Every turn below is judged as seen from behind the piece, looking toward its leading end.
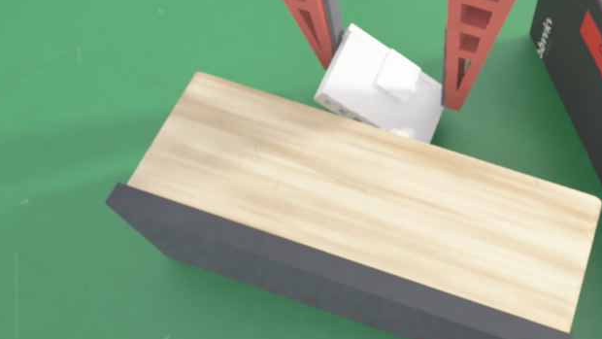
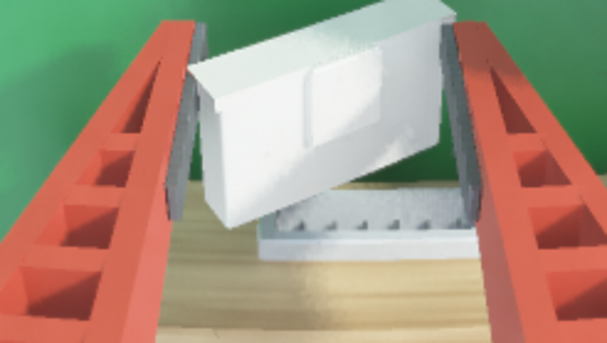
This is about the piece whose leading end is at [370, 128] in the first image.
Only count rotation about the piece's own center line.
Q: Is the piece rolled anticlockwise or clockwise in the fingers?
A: Anticlockwise
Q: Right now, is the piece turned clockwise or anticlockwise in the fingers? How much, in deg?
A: Anticlockwise, 32°
